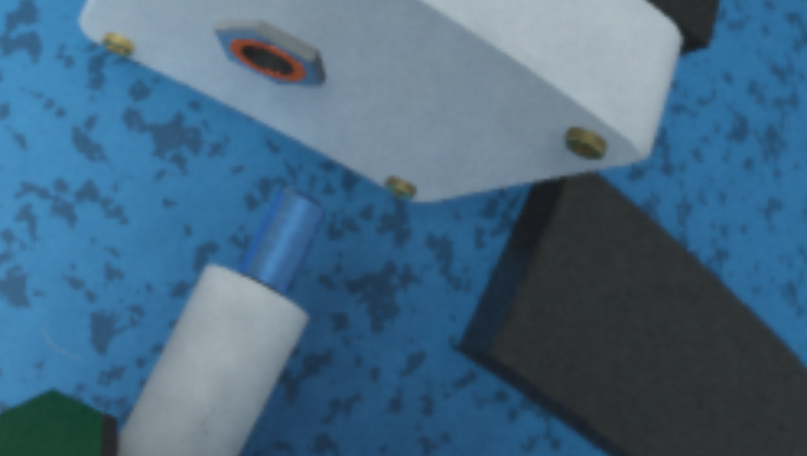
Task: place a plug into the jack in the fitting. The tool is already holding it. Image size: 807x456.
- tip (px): (304, 197)
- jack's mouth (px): (267, 60)
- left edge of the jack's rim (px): (240, 49)
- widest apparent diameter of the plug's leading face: 38 px
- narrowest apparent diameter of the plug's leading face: 9 px
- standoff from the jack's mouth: 12 mm
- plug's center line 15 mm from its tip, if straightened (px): (248, 331)
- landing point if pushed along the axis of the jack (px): (345, 98)

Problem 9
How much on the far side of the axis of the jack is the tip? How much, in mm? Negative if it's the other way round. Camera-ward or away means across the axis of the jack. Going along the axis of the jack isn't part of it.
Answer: 1

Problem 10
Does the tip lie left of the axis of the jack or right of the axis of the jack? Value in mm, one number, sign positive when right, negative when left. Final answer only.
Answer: 9

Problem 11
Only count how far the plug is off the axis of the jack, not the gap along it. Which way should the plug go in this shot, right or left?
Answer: It should go left.

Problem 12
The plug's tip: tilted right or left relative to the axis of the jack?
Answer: right
